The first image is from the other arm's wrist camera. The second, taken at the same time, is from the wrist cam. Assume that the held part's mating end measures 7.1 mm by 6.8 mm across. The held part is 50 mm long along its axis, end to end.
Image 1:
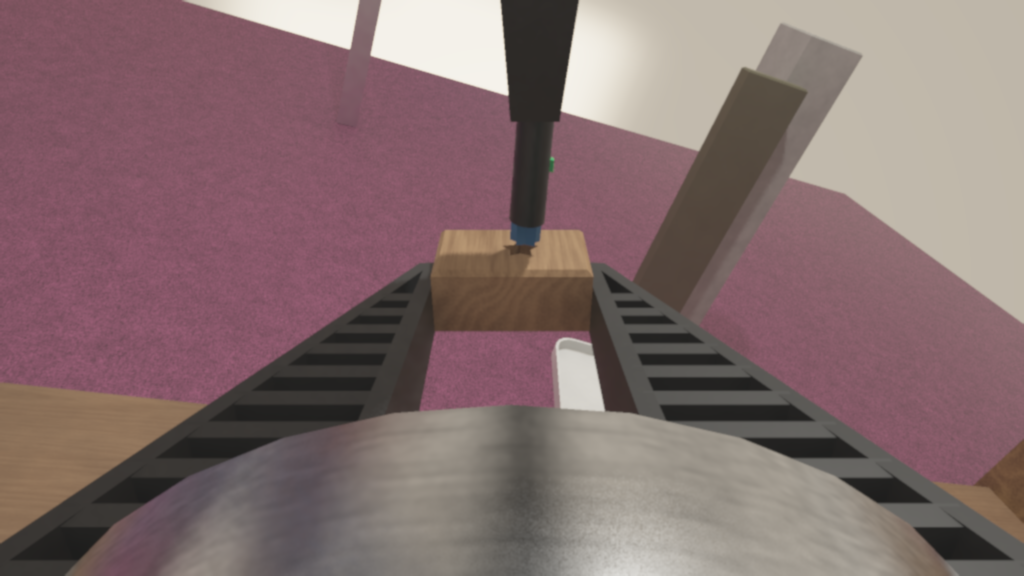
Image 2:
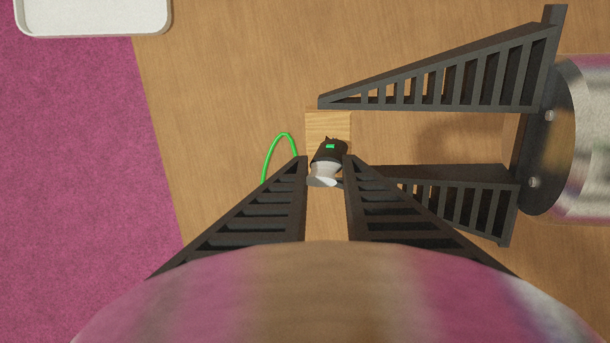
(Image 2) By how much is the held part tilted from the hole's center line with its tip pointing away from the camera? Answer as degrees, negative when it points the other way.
+5
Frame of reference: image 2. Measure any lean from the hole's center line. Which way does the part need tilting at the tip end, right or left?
Left
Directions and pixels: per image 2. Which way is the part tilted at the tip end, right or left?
Right
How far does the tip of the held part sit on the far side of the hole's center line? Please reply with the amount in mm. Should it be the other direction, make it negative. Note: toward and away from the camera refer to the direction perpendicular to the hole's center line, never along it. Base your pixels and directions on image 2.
-0.9
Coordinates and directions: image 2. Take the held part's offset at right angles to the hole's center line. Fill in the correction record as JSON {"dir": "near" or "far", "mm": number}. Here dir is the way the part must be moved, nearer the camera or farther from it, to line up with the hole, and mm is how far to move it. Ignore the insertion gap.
{"dir": "far", "mm": 0.9}
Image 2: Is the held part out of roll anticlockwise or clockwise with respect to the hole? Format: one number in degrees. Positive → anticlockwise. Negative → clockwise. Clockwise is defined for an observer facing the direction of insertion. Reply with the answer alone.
0
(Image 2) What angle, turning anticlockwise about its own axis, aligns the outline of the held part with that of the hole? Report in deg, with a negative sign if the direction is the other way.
0
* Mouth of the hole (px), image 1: (520, 248)
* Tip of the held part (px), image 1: (524, 242)
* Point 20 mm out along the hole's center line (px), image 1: (520, 168)
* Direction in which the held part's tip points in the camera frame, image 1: [-0.07, 0.93, 0.36]
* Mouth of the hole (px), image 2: (328, 143)
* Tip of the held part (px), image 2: (335, 143)
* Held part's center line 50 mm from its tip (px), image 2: (319, 181)
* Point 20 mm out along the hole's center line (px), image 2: (329, 158)
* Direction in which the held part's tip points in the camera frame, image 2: [0.20, -0.36, 0.91]
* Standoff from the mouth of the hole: 3.3 mm
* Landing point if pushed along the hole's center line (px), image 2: (335, 141)
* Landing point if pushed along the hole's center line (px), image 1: (524, 254)
